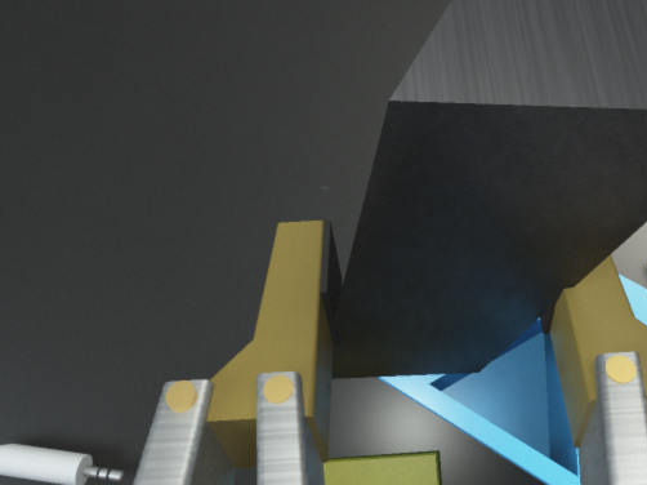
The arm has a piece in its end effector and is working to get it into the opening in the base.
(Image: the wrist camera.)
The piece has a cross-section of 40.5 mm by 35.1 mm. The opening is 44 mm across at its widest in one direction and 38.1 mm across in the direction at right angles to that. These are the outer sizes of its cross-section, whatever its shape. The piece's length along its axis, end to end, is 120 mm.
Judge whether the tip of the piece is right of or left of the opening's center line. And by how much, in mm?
left, 32.9 mm
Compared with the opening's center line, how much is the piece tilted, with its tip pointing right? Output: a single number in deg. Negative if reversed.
-13.2
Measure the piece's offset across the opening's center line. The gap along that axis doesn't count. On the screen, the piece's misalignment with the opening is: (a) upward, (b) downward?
(a) upward
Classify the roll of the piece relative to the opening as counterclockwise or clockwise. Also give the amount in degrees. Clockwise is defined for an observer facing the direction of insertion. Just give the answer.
counterclockwise, 35.1 deg
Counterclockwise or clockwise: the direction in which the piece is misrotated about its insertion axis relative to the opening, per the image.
counterclockwise
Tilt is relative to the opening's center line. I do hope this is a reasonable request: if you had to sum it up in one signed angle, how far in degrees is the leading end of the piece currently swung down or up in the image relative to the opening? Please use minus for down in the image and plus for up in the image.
-8.1°
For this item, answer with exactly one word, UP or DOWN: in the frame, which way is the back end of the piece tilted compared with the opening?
UP
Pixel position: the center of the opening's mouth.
(524, 385)
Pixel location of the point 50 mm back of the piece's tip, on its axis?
(436, 257)
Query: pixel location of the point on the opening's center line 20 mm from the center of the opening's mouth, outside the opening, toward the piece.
(532, 379)
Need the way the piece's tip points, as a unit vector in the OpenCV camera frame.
[-0.17, 0.47, 0.86]
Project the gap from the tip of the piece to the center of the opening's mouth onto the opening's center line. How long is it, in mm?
Hard to tell from nearly end-on: about 2 to 23 mm. A side view would help.
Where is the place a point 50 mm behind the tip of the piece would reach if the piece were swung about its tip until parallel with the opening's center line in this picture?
(376, 292)
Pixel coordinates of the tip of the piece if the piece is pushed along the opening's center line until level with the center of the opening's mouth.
(400, 336)
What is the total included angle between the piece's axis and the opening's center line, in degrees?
15.6 deg
